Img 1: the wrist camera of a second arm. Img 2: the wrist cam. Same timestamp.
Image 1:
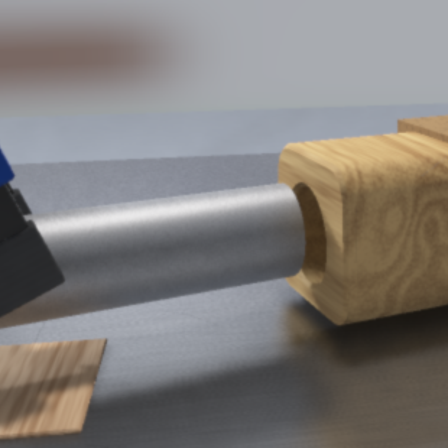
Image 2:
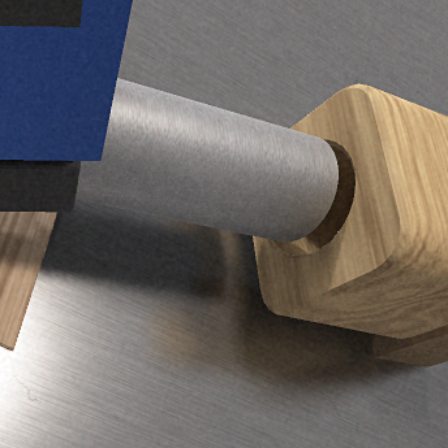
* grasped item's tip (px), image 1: (286, 229)
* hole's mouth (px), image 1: (305, 235)
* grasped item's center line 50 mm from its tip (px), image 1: (137, 252)
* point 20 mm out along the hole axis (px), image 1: (249, 243)
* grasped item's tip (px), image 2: (294, 189)
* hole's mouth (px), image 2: (305, 199)
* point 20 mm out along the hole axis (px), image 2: (252, 184)
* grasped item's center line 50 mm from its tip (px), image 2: (149, 153)
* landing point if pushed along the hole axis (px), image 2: (312, 194)
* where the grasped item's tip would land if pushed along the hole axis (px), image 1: (305, 226)

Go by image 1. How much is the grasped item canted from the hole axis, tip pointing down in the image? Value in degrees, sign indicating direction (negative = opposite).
-1

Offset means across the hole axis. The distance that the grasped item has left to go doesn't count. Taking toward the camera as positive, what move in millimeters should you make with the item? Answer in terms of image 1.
-1 mm

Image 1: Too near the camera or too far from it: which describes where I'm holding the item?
Too near the camera.

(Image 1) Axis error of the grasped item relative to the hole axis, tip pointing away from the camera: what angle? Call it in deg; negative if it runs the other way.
+2

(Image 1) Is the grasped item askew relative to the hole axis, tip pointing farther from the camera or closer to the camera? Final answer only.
farther

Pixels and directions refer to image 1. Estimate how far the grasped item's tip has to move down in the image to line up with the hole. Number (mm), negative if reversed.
+3
